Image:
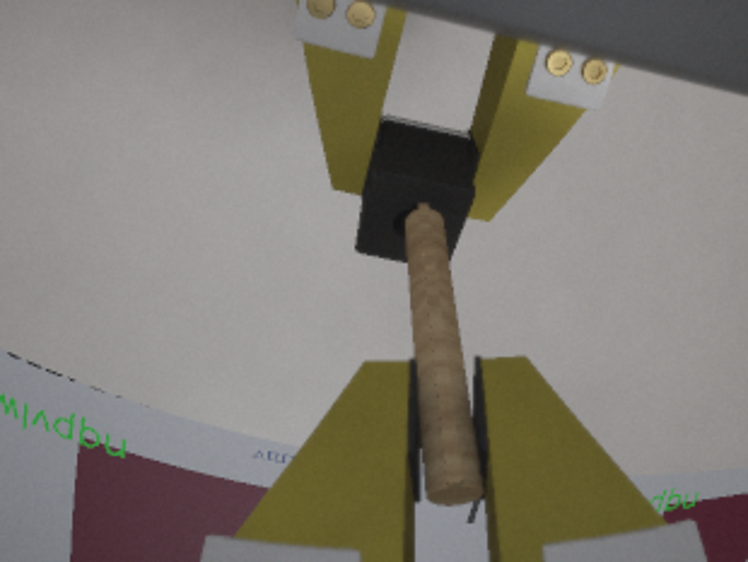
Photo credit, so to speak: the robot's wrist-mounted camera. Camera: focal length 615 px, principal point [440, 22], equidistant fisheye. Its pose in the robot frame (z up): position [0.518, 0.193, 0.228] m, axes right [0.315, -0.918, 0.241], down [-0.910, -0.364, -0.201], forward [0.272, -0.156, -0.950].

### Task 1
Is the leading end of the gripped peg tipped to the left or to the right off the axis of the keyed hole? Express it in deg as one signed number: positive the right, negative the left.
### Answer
-4

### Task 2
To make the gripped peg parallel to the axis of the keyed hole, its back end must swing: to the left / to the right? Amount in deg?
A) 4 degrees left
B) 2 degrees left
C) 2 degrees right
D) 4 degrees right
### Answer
A

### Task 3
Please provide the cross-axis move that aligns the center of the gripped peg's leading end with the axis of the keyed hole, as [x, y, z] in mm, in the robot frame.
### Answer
[-2.8, 1.1, -2.0]

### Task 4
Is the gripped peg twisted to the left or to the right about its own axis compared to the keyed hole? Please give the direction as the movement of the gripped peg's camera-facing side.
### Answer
left

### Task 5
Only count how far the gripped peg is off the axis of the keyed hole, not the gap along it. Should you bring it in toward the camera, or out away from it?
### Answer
Out away from it

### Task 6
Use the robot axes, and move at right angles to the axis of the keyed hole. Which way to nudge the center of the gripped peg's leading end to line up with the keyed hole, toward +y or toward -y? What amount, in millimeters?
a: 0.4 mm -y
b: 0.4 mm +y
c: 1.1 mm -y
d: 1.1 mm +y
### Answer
d

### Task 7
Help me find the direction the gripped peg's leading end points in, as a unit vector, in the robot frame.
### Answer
[0.57, 0.08, -0.82]
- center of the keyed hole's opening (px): [413, 224]
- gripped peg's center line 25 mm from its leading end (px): [433, 313]
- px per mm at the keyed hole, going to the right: 4.7
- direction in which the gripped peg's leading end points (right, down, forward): [-0.09, -0.38, 0.92]
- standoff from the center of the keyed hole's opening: 2.4 mm
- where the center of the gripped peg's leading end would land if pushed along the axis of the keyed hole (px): [424, 214]
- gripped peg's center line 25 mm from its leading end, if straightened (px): [423, 312]
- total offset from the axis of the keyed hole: 3.6 mm
